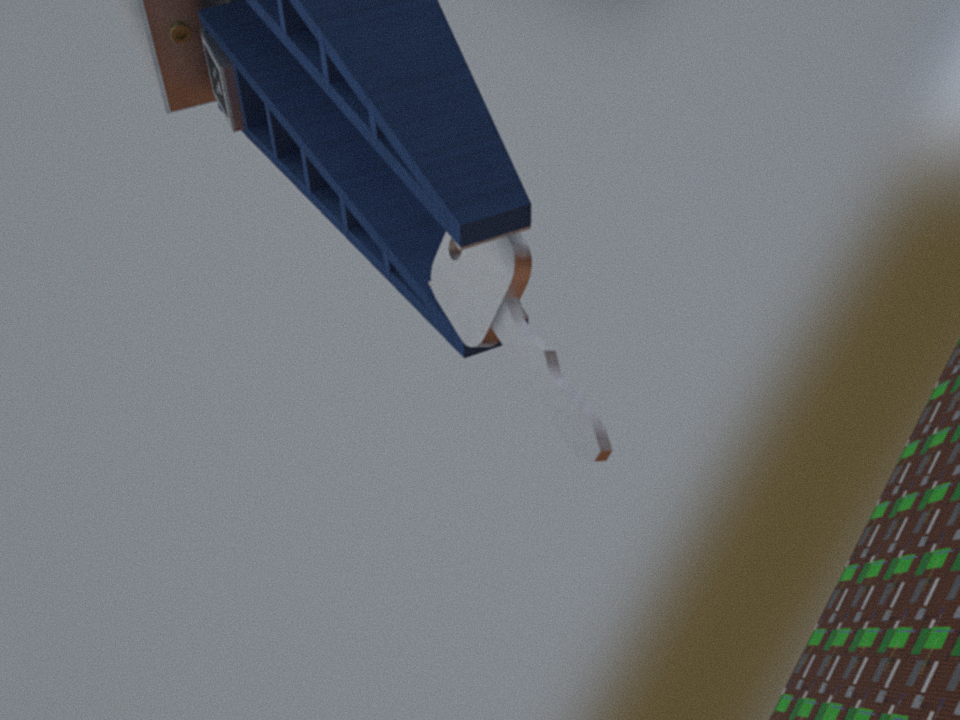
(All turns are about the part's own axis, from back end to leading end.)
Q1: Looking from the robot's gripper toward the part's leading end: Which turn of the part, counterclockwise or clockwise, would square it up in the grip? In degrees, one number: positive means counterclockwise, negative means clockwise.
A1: -24.2

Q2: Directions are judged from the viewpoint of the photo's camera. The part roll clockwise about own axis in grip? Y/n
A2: Yes

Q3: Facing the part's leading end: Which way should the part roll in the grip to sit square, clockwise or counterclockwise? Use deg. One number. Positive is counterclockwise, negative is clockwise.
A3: 24.2
